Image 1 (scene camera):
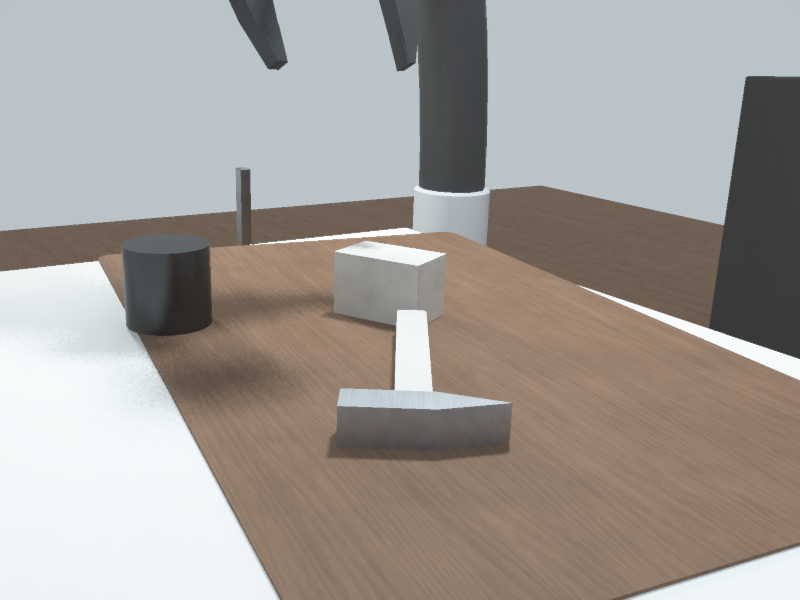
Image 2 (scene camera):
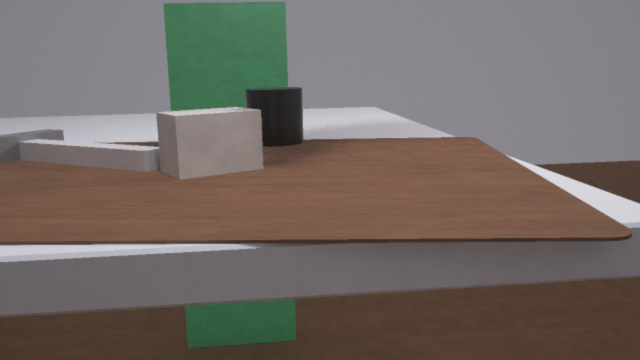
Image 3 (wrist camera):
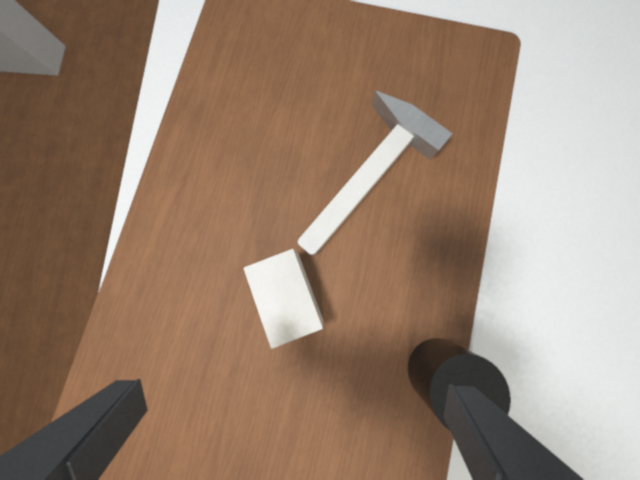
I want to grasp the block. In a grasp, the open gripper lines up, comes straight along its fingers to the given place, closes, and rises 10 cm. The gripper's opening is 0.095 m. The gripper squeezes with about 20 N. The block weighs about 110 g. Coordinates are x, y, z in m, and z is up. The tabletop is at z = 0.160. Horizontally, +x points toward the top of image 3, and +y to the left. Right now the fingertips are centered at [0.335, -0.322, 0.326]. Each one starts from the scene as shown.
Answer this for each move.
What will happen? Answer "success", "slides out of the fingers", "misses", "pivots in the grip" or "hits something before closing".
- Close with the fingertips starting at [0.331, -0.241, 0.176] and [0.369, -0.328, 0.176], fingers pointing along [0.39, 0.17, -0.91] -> success
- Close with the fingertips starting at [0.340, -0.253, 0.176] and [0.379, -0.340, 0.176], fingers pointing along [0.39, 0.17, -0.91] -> success
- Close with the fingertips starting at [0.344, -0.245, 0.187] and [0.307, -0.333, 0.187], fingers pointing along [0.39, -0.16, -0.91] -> slides out of the fingers
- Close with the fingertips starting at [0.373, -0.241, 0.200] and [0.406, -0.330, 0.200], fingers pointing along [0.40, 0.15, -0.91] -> success
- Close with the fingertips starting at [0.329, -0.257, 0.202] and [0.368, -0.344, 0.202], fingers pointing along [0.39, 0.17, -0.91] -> success
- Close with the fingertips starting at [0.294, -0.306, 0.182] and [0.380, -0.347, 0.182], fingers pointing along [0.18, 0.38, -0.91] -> slides out of the fingers
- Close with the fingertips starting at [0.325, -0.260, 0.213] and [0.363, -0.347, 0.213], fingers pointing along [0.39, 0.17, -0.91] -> misses
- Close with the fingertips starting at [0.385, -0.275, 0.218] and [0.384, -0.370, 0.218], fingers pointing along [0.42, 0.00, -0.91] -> misses
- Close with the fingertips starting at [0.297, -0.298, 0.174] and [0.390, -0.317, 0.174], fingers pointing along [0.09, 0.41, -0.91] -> hits something before closing
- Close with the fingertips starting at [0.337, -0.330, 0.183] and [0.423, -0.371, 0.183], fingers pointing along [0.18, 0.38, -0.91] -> hits something before closing
